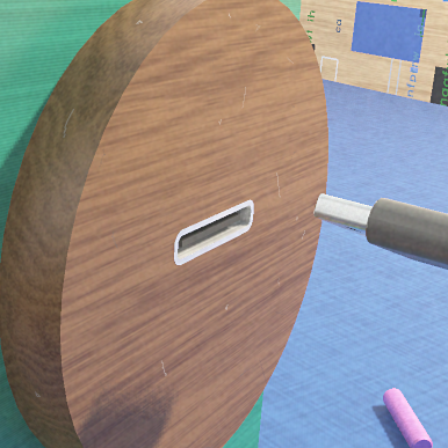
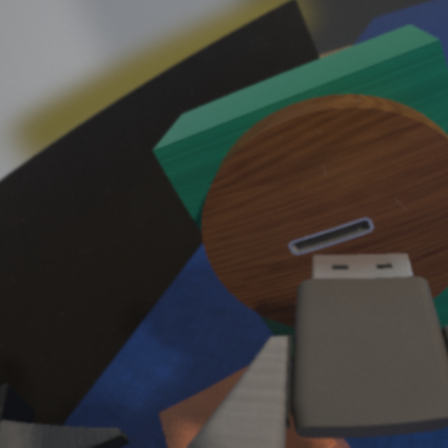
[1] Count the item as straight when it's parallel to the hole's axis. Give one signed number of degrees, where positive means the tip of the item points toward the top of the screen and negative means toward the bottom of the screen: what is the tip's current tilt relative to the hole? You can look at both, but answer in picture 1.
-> 2
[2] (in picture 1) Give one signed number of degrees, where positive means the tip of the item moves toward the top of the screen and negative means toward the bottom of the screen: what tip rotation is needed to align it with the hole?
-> -2
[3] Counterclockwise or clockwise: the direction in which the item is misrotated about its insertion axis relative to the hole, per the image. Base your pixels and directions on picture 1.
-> clockwise
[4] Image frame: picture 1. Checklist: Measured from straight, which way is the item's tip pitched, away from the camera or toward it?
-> The tip is pitched 2° away from the camera.
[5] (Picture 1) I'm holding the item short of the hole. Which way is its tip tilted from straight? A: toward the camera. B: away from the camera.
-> B
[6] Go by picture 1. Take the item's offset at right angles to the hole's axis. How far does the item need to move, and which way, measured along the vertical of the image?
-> 7.9 mm toward the bottom
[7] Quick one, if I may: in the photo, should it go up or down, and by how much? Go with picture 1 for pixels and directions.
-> Down, 7.9 mm
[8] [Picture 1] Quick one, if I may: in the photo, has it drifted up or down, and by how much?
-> Up, 7.9 mm
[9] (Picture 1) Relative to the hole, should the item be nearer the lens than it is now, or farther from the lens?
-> Nearer
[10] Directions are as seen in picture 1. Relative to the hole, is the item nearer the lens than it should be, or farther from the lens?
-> Farther
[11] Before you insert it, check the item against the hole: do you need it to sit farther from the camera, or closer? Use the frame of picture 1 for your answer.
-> Closer
